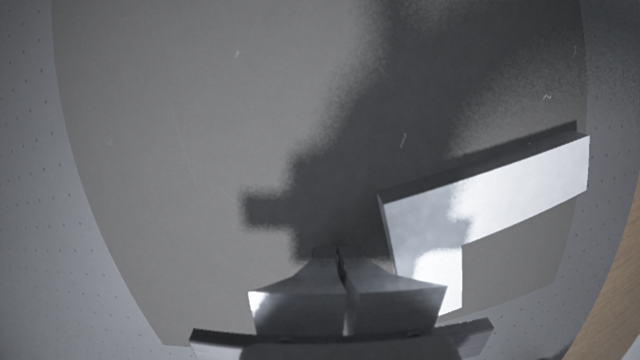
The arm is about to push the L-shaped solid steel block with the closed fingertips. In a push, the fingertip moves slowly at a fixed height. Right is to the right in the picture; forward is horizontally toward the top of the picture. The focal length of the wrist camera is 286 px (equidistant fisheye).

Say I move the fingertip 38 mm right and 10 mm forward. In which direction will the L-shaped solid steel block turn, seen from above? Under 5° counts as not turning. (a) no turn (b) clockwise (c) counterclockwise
a

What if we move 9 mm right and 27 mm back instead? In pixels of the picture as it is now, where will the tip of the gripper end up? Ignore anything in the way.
[353, 307]
